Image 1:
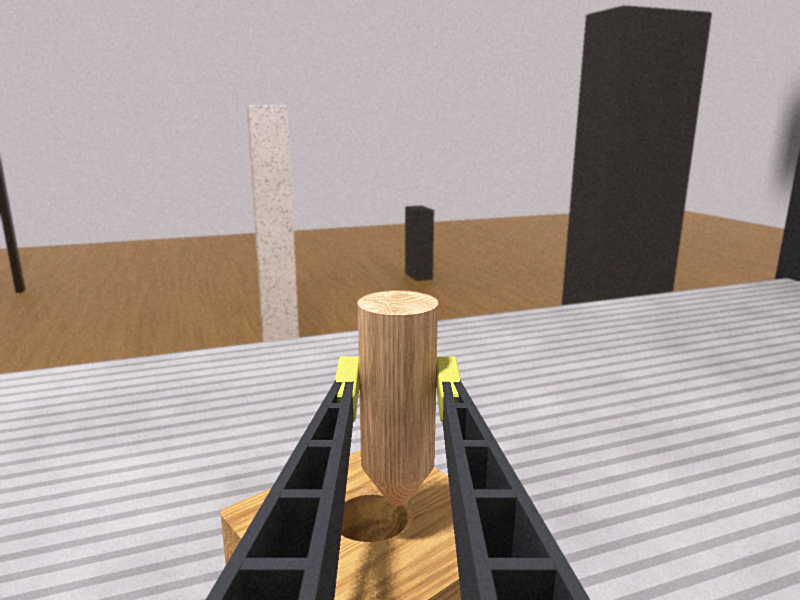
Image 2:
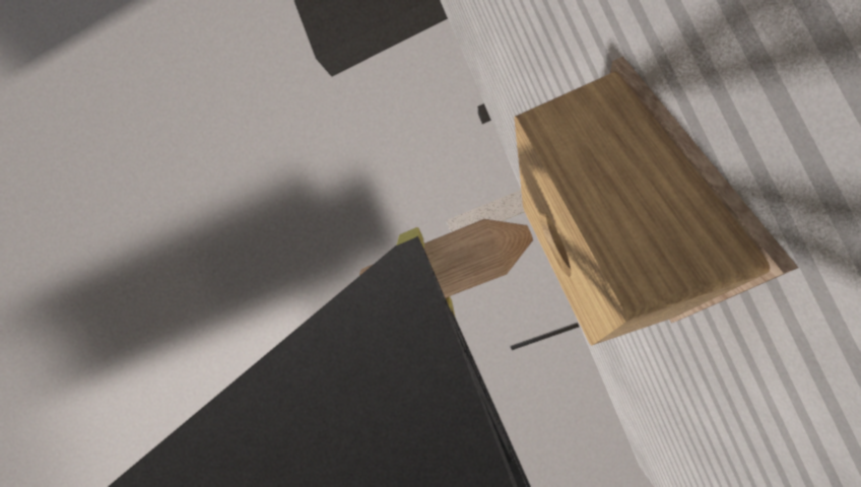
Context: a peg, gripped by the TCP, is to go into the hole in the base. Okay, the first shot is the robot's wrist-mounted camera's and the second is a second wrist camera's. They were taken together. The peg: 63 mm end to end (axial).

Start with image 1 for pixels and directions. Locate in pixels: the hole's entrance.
[370, 512]
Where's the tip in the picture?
[397, 499]
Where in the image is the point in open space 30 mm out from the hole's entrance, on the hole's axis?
[369, 427]
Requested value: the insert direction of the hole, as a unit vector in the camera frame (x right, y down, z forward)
[0.00, 0.96, 0.29]
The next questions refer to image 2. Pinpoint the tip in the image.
[529, 232]
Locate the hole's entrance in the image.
[554, 242]
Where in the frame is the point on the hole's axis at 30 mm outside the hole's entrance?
[479, 271]
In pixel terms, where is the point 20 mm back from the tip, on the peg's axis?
[478, 253]
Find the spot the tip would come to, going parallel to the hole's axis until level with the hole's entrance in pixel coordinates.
[550, 224]
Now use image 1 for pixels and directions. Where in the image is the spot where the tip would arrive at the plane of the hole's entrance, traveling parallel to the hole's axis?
[397, 521]
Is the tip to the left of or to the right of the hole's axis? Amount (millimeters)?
8 mm right
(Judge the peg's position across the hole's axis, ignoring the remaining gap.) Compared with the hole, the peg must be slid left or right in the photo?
Left
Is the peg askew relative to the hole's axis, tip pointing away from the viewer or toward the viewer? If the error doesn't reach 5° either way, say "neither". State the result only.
neither
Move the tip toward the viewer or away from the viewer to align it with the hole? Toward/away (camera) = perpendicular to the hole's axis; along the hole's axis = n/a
Away
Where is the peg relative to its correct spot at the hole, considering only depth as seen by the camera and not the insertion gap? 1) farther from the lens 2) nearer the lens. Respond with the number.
2
